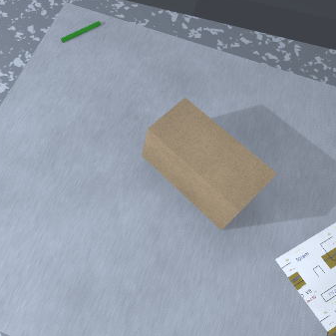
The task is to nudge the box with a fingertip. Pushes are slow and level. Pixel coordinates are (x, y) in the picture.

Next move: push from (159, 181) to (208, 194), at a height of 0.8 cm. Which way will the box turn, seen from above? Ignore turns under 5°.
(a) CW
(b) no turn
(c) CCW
c
